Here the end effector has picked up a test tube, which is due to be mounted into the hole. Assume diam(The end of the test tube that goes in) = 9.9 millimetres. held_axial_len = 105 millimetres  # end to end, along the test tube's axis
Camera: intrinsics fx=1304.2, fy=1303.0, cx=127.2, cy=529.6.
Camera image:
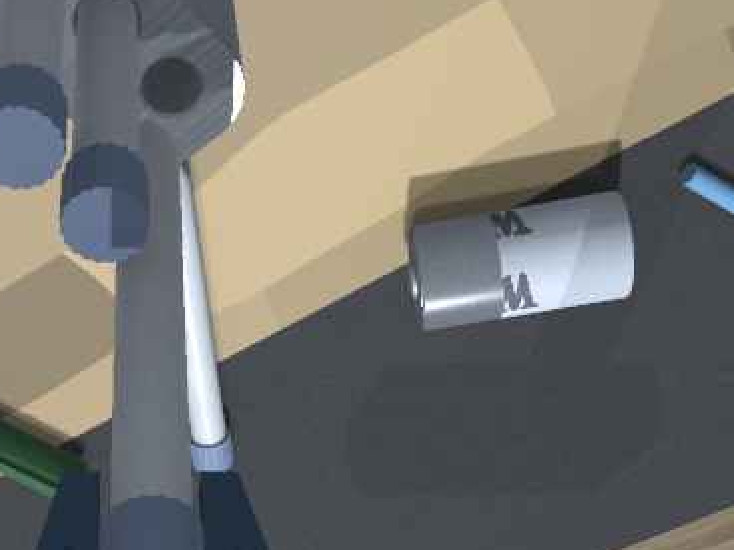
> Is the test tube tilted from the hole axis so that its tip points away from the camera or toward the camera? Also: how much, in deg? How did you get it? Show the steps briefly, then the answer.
Tip at (147, 125)
50 mm back along its center line: (149, 305)
If it were straight, that would be at (153, 313)
The difference has a component of 8.0 px toward the camera
At about 5.68 px/mm, that's 8.0 / 5.68 = 1.4 mm
Its back end leans asin(1.4 / 50) = 2° that way, so its tip points away from the camera
Answer: away, 2°
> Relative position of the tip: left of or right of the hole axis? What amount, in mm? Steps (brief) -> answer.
Tip at (147, 125), hole at (171, 88)
Gap along the axis ≈ 12.7 mm
Pushed straight in, it lands at (146, 86)
Its miss has a component of 24.4 px left
Scale that way ≈ 5.78 px/mm
Offset = 24.4 / 5.78 = 4.2 mm
Answer: left, 4.2 mm
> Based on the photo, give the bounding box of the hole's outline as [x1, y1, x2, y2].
[141, 60, 201, 115]
